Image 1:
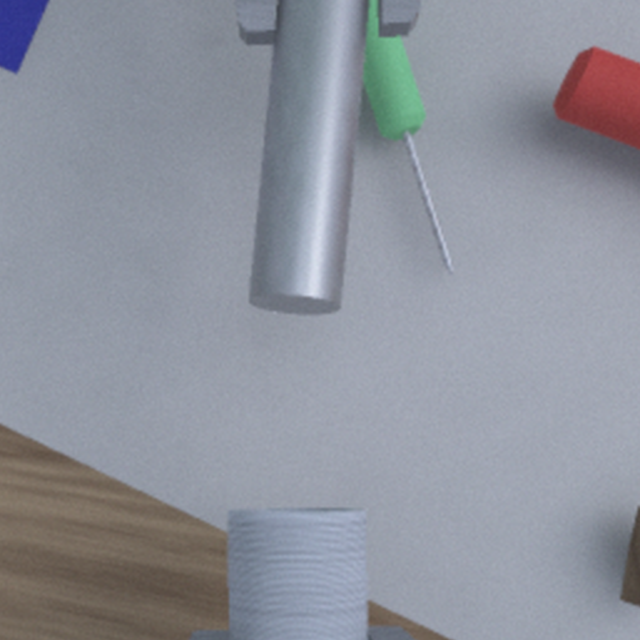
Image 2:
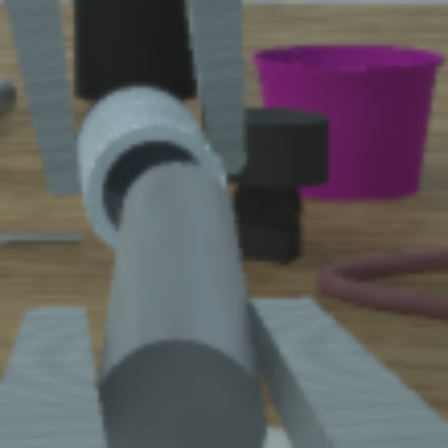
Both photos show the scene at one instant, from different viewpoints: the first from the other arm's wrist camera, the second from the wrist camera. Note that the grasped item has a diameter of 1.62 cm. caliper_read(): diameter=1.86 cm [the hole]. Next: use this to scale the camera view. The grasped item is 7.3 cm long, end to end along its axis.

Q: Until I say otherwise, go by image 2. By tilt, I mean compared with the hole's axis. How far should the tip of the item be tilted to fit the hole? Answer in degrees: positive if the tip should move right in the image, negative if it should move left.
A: -6.3°

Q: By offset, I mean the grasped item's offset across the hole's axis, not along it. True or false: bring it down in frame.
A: True
